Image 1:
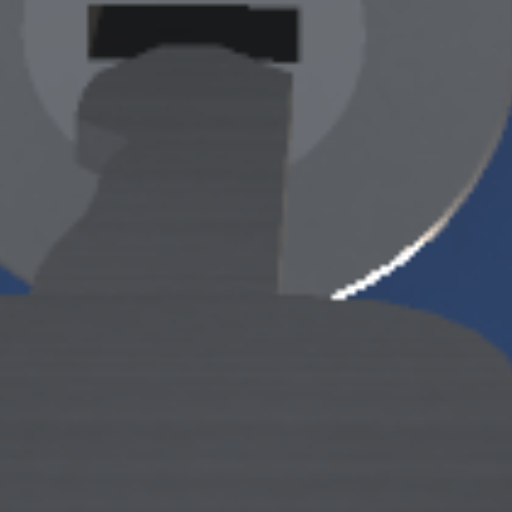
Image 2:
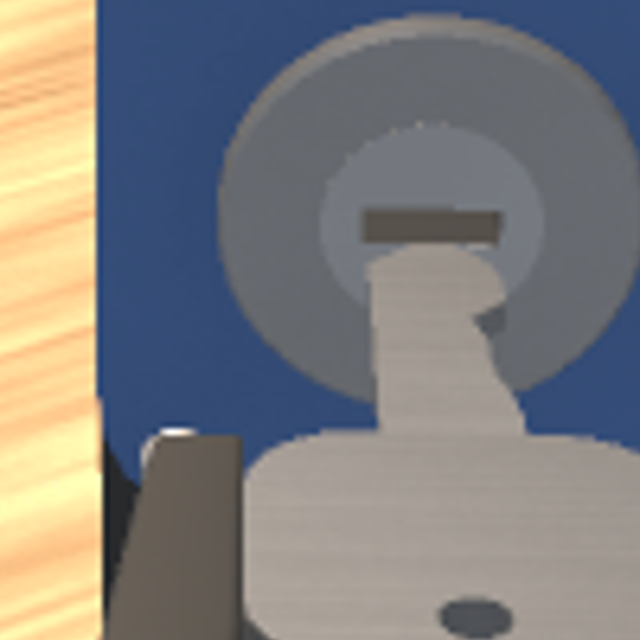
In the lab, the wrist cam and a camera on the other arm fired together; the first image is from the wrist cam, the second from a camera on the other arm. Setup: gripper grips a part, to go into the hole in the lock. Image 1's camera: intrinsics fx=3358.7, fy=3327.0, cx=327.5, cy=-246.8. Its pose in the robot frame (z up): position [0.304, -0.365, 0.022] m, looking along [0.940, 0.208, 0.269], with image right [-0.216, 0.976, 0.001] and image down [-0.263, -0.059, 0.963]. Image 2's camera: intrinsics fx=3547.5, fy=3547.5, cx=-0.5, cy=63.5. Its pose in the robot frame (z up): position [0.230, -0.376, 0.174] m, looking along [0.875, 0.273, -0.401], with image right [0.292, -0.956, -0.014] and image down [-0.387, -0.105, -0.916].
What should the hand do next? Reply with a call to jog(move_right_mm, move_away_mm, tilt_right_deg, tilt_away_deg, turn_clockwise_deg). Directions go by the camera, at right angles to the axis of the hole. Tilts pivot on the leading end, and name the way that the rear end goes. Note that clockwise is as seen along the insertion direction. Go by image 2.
jog(0.1, 0.0, 0, 0, 0)
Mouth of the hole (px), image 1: x=193, y=33
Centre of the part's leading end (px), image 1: x=191, y=69
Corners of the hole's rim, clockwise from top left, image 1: x=87, y=4, x=299, y=5, x=300, y=61, x=88, y=60
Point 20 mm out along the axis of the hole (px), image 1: x=164, y=223
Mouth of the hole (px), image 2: x=431, y=226
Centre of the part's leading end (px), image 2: x=432, y=257
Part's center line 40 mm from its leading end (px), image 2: x=469, y=596
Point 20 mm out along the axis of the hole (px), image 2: x=447, y=374
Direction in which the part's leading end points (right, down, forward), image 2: [0.06, -0.40, 0.91]
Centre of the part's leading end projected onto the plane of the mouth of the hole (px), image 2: x=429, y=227
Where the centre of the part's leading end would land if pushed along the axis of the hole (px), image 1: x=196, y=32
